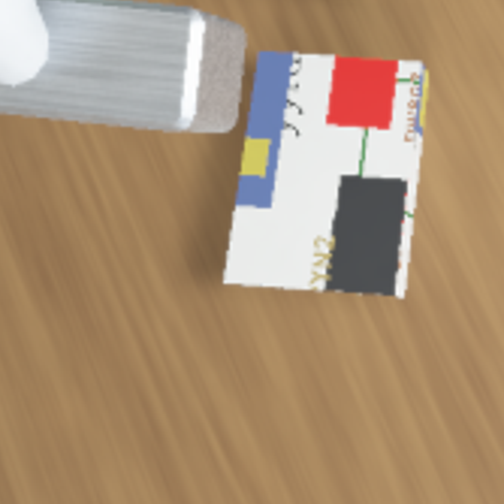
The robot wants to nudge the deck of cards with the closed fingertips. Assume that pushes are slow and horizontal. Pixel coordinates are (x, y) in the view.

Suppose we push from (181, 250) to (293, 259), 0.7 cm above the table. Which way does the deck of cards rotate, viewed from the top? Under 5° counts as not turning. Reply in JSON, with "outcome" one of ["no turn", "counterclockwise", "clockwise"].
{"outcome": "counterclockwise"}
